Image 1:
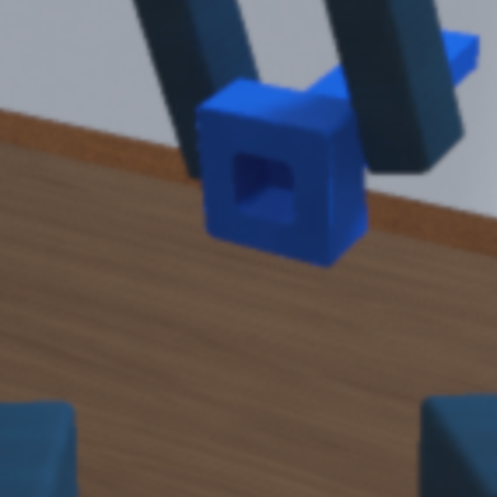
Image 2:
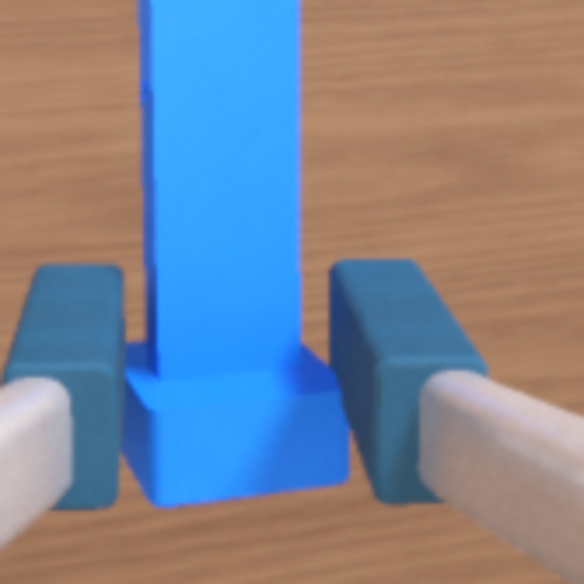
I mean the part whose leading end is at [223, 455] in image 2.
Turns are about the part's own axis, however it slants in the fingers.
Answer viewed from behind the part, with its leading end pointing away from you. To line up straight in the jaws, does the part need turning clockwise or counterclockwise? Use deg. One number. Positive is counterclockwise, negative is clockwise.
-14
